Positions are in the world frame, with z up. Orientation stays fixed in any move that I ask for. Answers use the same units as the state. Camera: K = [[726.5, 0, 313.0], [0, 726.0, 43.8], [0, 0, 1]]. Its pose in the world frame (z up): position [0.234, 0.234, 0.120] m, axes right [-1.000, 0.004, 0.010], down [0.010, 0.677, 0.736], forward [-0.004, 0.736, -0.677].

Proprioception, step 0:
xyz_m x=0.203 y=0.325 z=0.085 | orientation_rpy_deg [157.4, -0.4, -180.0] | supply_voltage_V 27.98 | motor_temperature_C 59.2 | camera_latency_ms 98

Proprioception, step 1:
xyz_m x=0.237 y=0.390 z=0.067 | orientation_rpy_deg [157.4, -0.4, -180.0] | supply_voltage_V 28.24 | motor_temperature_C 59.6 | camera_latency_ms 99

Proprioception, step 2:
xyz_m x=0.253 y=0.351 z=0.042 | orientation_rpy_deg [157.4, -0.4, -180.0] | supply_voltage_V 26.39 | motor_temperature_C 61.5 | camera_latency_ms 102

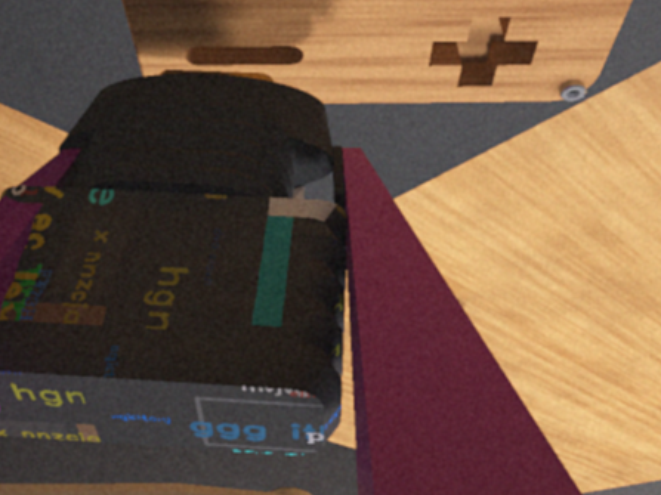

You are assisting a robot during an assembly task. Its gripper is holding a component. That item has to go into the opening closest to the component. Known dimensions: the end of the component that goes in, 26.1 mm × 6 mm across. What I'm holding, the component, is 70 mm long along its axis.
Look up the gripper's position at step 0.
x=0.203 y=0.325 z=0.085
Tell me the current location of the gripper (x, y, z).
x=0.253 y=0.351 z=0.042
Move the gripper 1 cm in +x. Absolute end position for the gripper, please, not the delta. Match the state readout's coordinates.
x=0.263 y=0.351 z=0.042
